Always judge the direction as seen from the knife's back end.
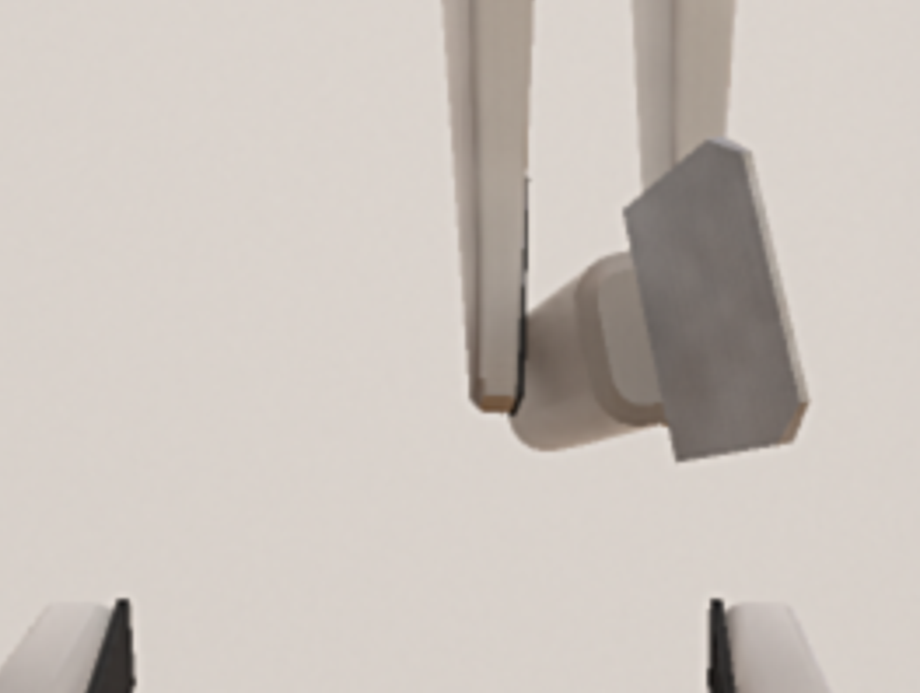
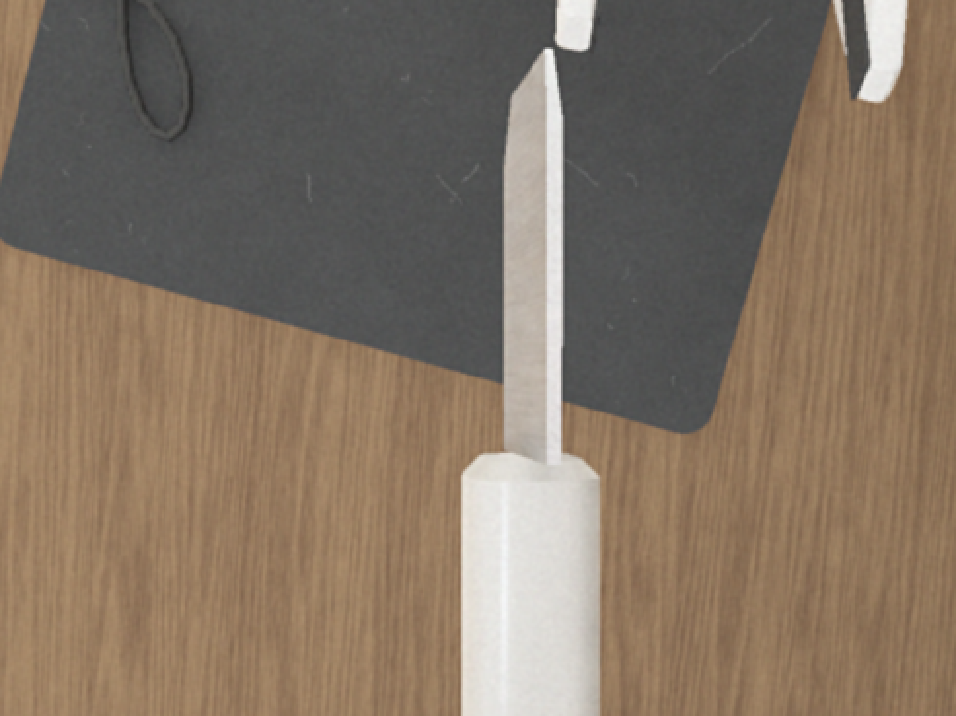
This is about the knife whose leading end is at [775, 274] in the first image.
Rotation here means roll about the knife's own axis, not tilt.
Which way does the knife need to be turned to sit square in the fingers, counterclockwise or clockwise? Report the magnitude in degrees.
15 deg counterclockwise

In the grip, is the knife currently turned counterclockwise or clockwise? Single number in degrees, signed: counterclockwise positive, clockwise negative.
-15
